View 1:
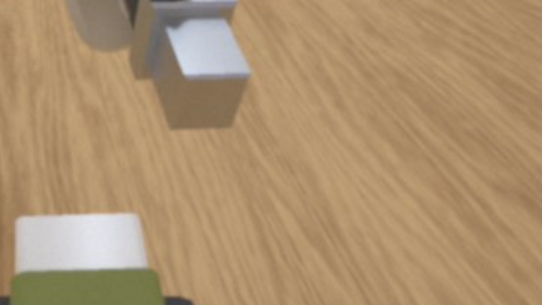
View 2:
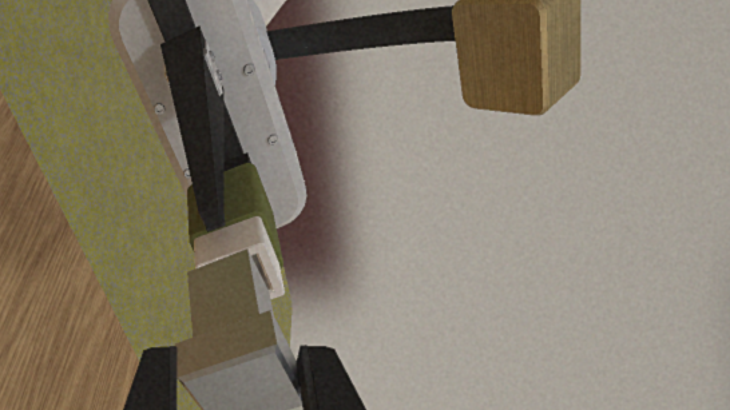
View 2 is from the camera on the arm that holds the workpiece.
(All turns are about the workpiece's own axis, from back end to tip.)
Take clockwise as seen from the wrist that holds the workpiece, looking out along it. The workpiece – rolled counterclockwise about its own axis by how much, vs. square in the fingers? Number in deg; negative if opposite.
25
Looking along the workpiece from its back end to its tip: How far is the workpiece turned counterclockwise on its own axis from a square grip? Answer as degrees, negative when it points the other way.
25
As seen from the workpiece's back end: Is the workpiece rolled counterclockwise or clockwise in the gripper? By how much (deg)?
25° counterclockwise
